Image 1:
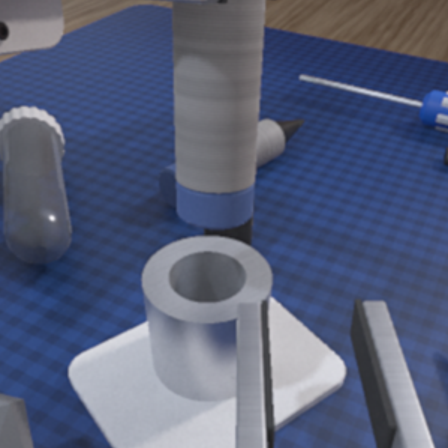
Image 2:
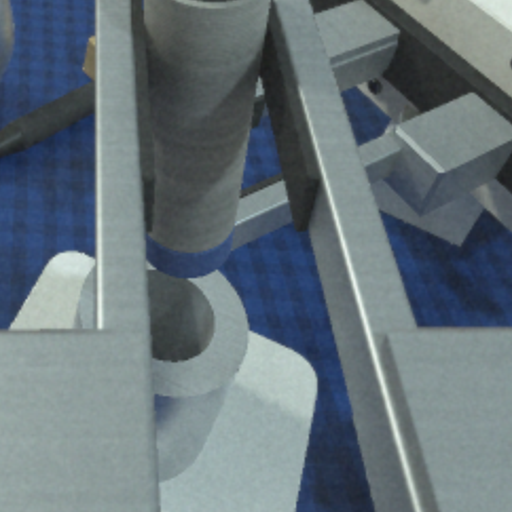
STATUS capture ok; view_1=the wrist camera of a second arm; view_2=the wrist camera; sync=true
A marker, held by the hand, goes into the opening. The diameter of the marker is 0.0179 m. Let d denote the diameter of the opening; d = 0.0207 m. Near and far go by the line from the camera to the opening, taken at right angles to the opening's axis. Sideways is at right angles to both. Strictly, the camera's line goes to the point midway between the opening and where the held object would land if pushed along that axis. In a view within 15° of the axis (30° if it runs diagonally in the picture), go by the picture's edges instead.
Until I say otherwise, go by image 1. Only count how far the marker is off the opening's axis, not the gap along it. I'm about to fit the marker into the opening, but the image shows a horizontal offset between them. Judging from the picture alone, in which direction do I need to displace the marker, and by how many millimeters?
Left, 2 mm.
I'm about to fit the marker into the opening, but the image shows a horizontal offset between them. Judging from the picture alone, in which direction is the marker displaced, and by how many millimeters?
Right, 2 mm.
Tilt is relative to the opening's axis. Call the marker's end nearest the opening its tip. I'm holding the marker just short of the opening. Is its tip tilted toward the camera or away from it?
Toward the camera.
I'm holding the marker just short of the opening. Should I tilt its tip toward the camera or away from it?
Away from the camera.
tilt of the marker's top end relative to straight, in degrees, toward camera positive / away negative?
-11°
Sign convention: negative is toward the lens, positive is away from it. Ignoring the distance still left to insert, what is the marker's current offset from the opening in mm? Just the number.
-1
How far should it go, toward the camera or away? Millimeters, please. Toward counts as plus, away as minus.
-1 mm
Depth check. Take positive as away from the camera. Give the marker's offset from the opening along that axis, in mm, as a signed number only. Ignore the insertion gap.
-1
